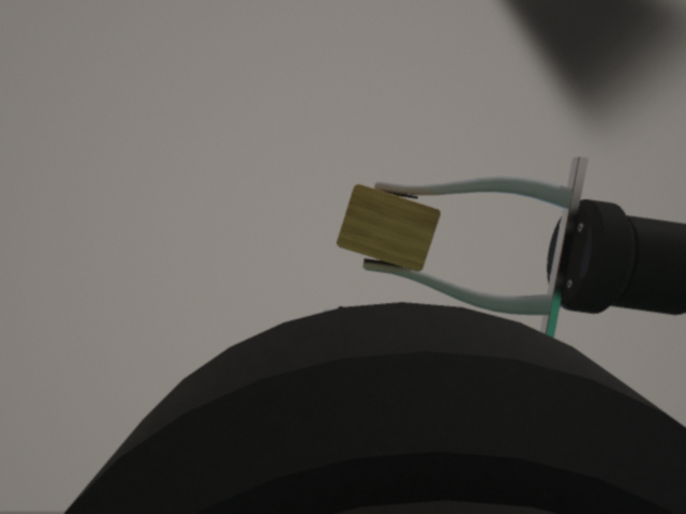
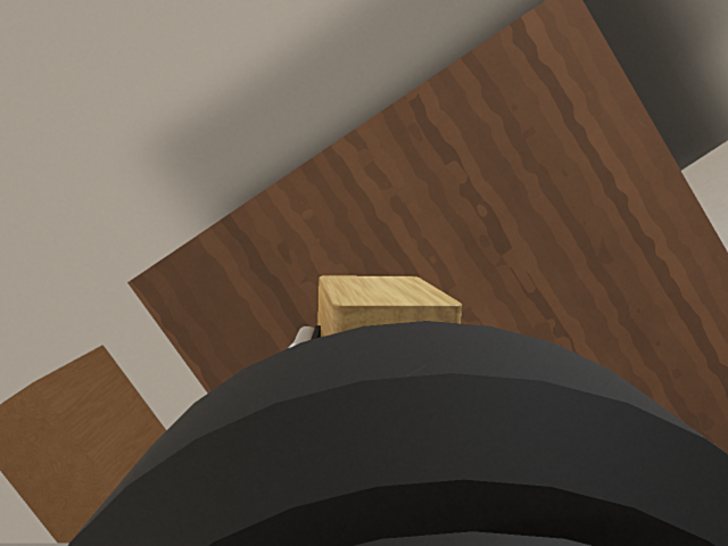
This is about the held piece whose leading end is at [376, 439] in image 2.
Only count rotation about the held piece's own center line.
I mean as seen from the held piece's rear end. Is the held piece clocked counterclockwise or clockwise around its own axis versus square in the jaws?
counterclockwise

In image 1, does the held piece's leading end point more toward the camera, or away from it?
toward
